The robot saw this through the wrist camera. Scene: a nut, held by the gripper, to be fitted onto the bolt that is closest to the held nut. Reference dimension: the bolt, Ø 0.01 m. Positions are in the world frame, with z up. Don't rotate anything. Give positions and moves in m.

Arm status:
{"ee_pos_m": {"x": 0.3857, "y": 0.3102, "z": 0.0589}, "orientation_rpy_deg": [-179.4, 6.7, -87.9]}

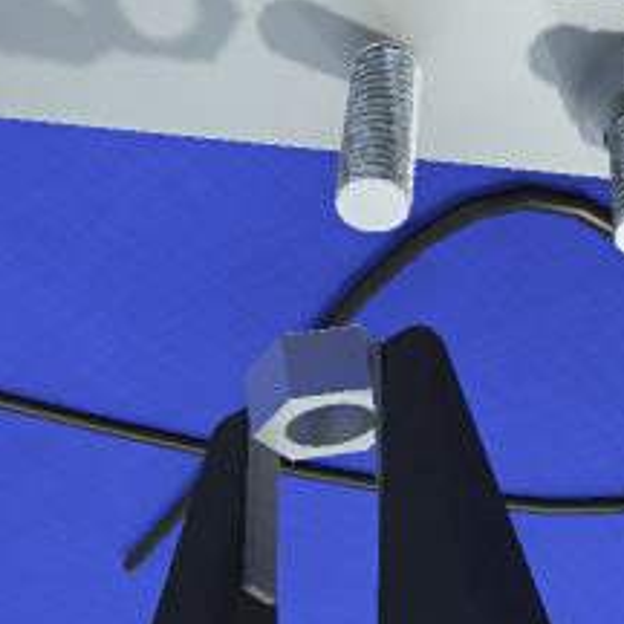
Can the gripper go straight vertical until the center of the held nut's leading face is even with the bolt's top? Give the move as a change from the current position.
{"x": 0.0000, "y": 0.0000, "z": -0.0232}
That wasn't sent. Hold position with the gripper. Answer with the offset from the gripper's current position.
{"x": 0.0000, "y": 0.0000, "z": 0.0000}
